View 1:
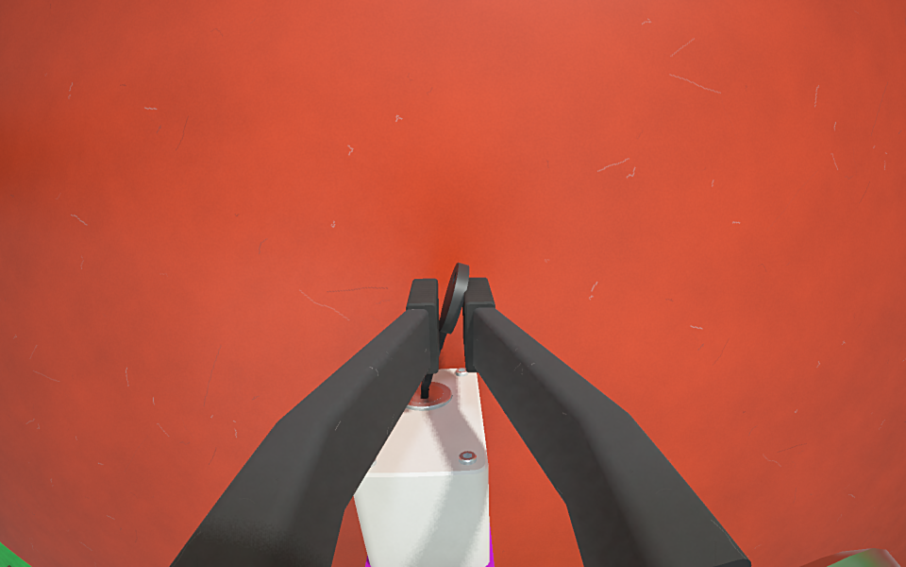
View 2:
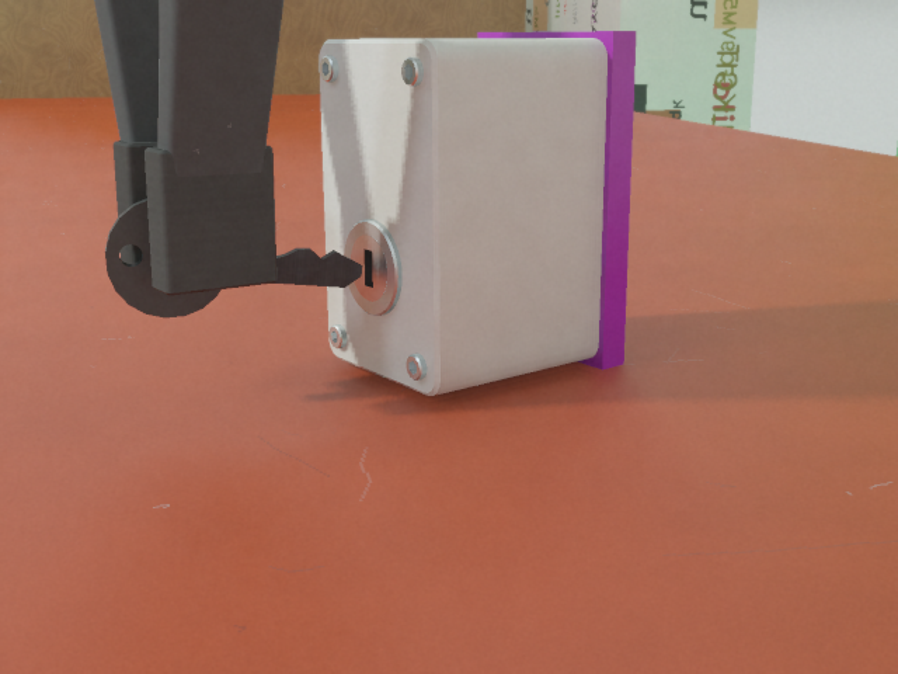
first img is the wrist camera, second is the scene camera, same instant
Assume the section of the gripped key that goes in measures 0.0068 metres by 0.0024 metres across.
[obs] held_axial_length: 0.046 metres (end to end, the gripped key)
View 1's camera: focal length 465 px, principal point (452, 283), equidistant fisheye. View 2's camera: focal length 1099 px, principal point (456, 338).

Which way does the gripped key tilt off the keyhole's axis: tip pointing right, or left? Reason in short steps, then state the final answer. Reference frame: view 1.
Tip at (424, 388)
30 mm back along its center line: (448, 313)
If it were straight, that would be at (417, 305)
The difference has a component of 30.4 px right
At about 3.19 px/mm, that's 30.4 / 3.19 = 9.5 mm
Its tail end leans asin(9.5 / 30) = 18° that way, so its tip points left
Final answer: left

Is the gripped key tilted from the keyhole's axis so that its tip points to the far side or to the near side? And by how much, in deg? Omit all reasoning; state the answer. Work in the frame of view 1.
far side, 10°
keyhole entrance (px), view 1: (424, 393)
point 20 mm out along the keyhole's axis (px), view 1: (420, 339)
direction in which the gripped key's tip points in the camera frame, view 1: [-0.28, 0.88, 0.38]
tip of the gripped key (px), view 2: (360, 270)
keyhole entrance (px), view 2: (368, 268)
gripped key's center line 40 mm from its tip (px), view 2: (142, 255)
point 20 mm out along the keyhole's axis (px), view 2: (275, 282)
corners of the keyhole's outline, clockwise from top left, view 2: (364, 248), (372, 250), (373, 288), (365, 285)
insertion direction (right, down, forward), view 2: [0.79, -0.16, 0.59]
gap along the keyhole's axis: 1.9 mm
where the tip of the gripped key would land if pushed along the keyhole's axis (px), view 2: (369, 268)
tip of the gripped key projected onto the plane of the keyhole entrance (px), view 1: (424, 393)
